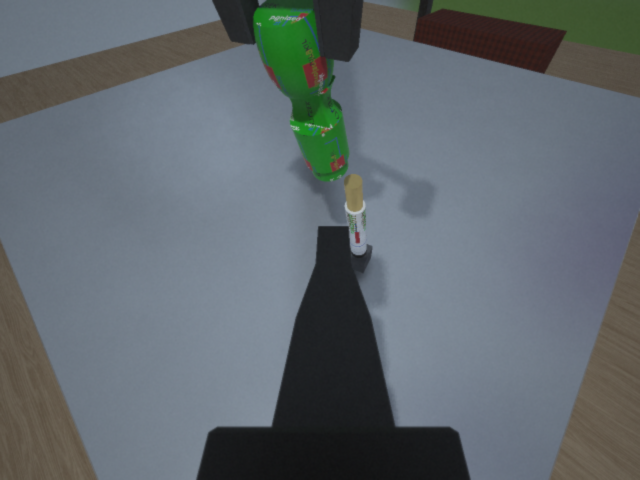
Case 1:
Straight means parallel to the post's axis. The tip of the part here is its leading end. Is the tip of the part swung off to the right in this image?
Yes.
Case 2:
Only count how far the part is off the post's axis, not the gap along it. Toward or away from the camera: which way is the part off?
Toward the camera
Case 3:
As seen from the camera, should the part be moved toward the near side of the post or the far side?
far
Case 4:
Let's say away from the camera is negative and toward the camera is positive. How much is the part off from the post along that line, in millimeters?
+5 mm
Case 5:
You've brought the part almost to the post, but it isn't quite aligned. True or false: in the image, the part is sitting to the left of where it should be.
True
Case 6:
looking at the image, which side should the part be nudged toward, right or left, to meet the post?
right
